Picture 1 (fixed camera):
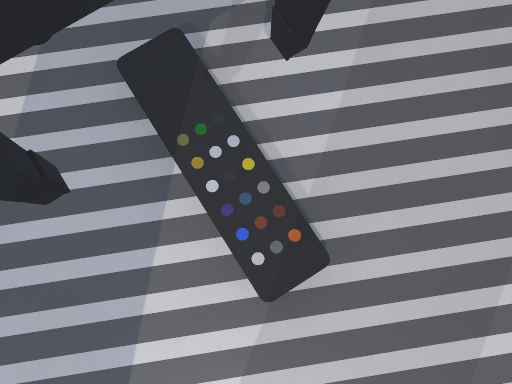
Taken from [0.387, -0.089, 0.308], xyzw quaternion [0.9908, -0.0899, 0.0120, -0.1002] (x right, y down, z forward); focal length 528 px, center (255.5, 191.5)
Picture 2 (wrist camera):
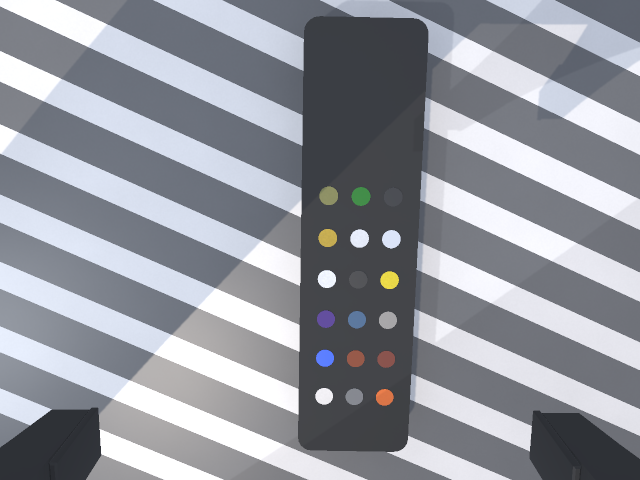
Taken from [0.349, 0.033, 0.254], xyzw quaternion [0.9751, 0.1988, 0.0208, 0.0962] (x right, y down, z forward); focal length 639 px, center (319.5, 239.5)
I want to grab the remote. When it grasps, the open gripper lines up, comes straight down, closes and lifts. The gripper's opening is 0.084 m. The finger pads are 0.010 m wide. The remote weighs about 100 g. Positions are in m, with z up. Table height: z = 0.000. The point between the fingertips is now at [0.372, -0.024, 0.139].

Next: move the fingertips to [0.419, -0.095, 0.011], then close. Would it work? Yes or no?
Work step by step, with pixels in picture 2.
Open fingertips: [253, 466] and [454, 467]
Their height above the table: 0.011 m
Way in: clear.
Between the pads: nothing. They close 0.006 m to the side of it.
Answer: No
